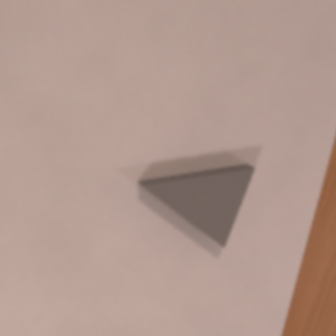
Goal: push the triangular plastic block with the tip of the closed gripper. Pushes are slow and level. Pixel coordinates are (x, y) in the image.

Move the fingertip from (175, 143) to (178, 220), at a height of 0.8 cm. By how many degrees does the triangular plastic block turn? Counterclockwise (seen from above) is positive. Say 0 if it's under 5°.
50
